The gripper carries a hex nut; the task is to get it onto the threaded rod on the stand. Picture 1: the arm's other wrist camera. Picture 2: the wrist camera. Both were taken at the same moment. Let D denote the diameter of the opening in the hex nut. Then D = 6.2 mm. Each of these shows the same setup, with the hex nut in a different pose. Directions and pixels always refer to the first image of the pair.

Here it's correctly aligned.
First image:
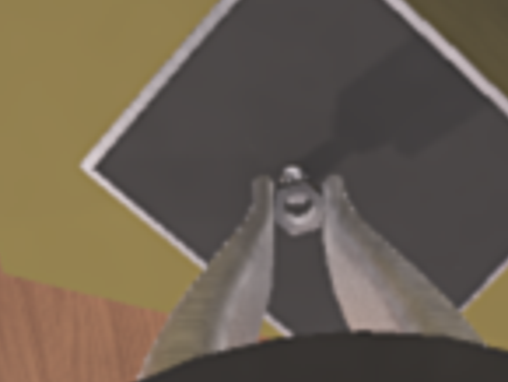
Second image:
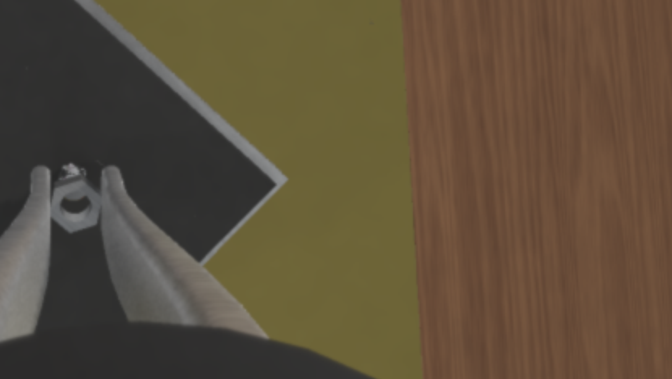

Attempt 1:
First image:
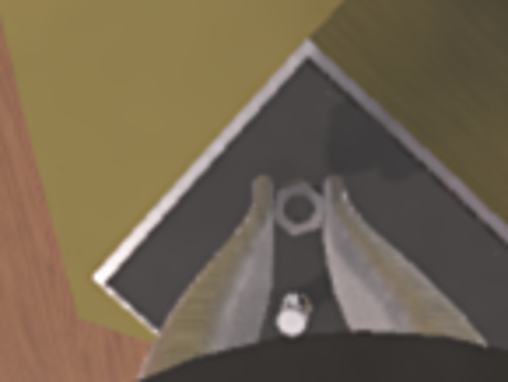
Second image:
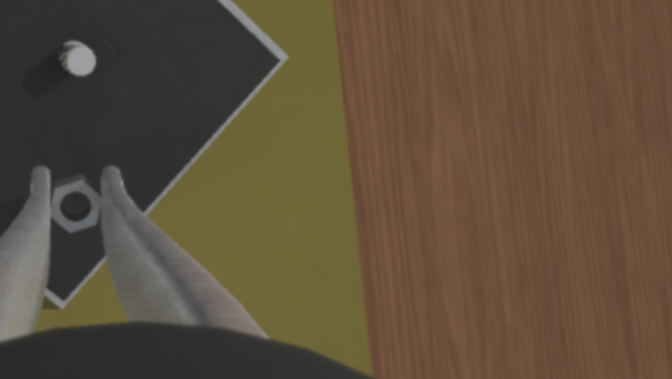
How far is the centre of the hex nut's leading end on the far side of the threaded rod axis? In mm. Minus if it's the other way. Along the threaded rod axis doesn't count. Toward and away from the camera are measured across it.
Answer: -26.4
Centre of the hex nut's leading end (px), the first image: (298, 201)

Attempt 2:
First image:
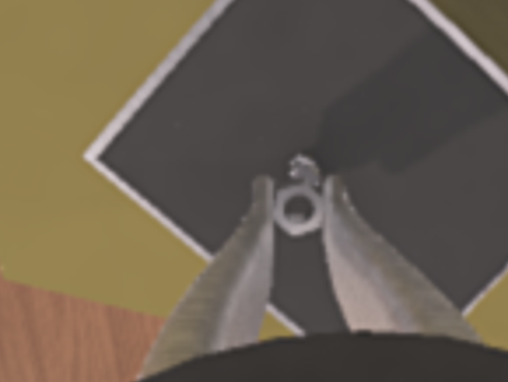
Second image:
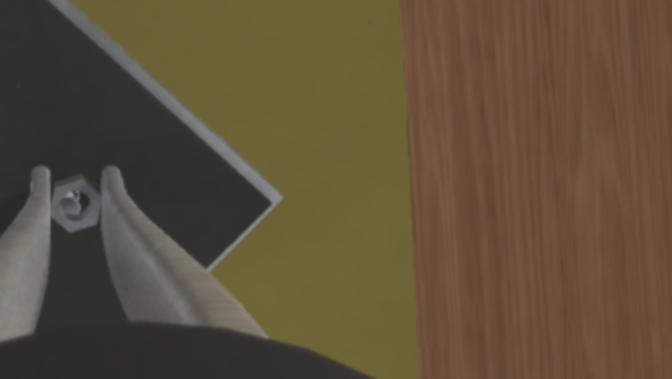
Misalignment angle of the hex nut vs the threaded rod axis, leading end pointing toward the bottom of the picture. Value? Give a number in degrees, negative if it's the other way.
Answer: -3
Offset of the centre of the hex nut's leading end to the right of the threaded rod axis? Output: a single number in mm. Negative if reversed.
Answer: -1.7
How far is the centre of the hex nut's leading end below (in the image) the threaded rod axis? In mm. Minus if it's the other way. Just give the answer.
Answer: 3.5
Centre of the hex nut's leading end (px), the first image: (298, 201)

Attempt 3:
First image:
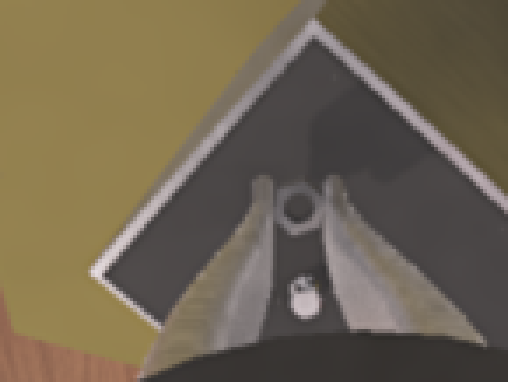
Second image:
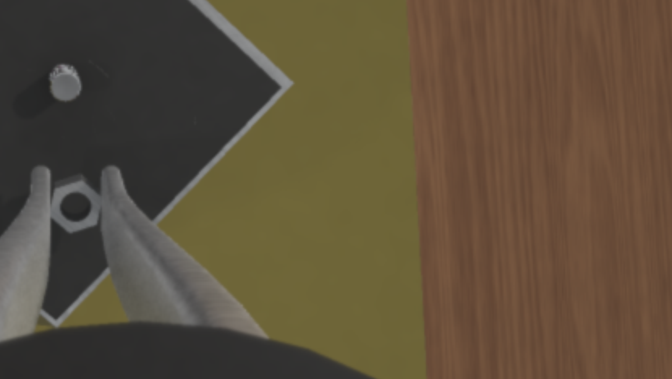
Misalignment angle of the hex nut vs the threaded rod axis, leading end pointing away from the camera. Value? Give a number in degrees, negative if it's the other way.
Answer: 0
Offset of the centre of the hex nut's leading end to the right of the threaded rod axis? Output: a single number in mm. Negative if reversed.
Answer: -0.3
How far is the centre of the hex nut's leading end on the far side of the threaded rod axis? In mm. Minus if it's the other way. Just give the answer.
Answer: -22.6
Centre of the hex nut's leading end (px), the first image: (298, 202)

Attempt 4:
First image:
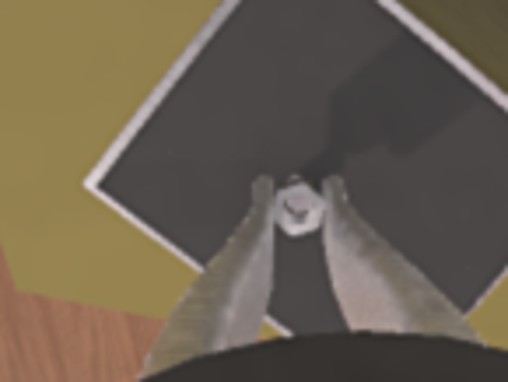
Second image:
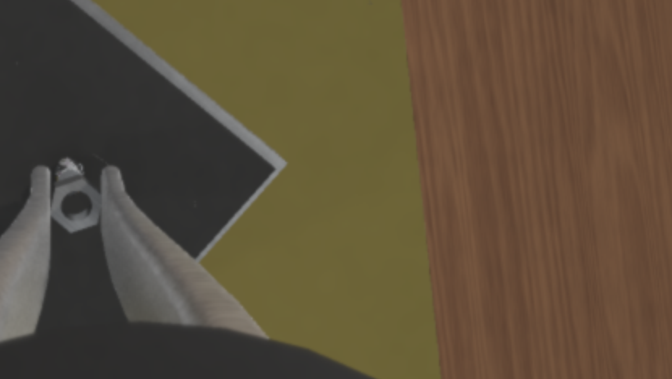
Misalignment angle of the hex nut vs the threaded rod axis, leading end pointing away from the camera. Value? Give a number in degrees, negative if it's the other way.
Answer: -2
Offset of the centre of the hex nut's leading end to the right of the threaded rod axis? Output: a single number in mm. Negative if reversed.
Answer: -0.5
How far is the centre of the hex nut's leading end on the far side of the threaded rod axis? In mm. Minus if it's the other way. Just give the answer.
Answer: -1.7
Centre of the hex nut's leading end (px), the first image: (298, 201)
